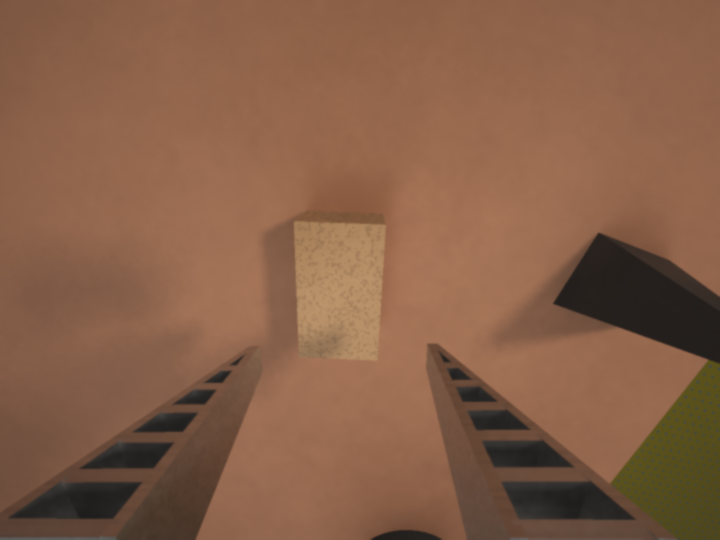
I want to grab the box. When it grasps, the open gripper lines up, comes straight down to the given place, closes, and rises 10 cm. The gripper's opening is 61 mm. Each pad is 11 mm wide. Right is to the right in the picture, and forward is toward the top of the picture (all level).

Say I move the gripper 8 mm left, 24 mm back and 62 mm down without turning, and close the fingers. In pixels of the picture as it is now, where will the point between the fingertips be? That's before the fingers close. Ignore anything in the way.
(338, 328)

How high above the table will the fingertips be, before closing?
15 mm

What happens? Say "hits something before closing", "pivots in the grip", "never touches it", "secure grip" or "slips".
secure grip

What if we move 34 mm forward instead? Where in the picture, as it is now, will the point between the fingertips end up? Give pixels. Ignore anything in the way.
(341, 269)

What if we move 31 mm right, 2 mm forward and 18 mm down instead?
(419, 328)

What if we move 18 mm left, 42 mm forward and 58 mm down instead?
(314, 216)

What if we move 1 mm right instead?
(347, 357)
